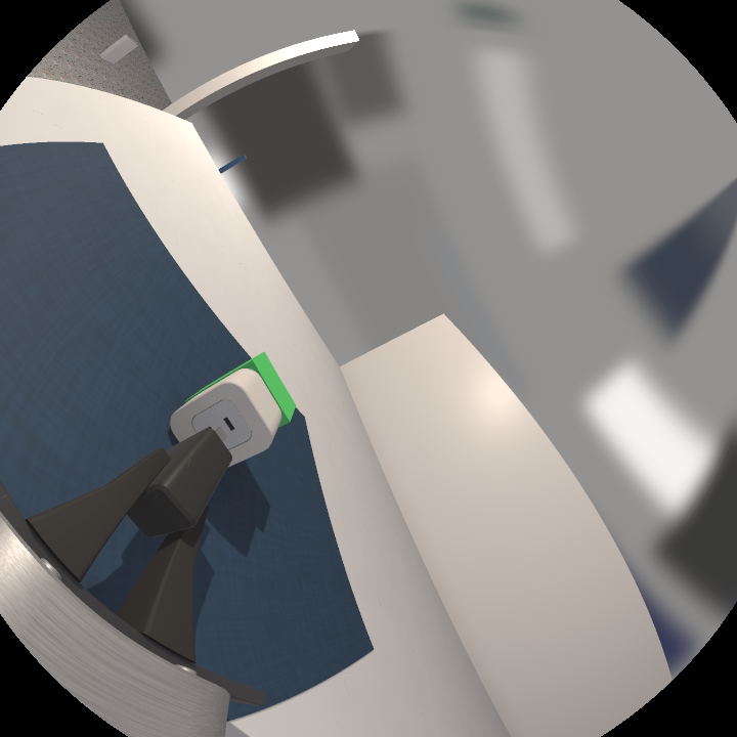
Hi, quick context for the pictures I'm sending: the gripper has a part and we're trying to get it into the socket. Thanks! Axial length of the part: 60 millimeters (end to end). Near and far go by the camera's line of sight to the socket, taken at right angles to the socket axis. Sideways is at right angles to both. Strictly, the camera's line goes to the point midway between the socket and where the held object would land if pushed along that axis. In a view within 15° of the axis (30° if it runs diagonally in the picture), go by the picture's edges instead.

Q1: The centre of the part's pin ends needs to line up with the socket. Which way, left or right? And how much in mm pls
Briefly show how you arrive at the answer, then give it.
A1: Tip at (214, 436), socket at (220, 428)
Gap along the axis ≈ 9.4 mm
Pushed straight in, it lands at (220, 428)
Its miss has a component of 0.1 px right
Scale that way ≈ 1.91 px/mm
Offset = 0.1 / 1.91 = 0.1 mm
Answer: left, 0.1 mm
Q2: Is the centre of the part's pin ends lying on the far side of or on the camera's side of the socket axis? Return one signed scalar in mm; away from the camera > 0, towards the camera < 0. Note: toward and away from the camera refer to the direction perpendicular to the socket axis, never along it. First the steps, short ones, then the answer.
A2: Tip at (214, 436), socket at (220, 428)
Gap along the axis ≈ 9.4 mm
Pushed straight in, it lands at (220, 428)
Its miss has a component of 0.3 px towards the camera
Scale that way ≈ 1.5 px/mm
Offset = 0.3 / 1.5 = 0.2 mm
Answer: -0.2
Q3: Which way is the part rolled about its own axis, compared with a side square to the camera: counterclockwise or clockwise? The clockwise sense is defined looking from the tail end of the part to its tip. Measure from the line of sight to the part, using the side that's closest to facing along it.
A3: clockwise
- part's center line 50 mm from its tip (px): (165, 499)
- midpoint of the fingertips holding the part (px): (181, 479)
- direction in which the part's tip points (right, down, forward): [-0.10, -0.22, 0.97]
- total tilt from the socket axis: 0°
